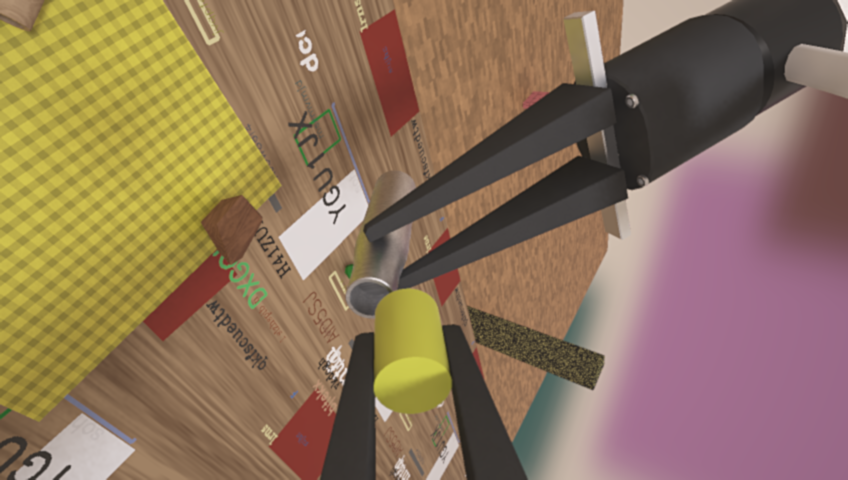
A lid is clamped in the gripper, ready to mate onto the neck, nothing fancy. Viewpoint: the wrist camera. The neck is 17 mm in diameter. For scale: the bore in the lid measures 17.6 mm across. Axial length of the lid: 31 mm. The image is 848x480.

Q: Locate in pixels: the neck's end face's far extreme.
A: (367,318)
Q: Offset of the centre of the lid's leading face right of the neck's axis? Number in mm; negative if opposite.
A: 12.8
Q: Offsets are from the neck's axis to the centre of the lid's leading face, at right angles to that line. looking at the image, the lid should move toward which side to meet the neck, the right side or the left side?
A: the left side
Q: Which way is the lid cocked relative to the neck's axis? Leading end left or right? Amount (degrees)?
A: left, 7°
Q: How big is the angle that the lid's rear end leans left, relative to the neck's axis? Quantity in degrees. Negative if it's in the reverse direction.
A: -7
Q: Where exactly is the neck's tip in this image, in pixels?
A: (370,299)
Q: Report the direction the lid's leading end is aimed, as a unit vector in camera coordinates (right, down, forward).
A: [-0.09, -0.48, 0.88]
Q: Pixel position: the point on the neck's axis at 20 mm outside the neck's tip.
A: (360,339)
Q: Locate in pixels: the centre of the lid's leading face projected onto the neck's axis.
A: (368,305)
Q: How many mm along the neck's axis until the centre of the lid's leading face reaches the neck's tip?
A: 3.6 mm
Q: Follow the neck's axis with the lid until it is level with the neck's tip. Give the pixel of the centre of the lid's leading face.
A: (407,307)
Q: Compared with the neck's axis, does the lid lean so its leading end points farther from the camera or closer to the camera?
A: farther
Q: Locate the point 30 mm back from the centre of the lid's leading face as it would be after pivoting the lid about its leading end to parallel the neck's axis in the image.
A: (399,383)
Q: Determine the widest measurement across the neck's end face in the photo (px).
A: 51 px
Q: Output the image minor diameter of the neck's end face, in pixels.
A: 41 px
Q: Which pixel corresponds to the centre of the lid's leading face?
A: (406,314)
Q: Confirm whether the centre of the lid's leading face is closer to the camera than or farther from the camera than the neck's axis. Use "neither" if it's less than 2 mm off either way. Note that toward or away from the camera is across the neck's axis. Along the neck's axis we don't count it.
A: neither
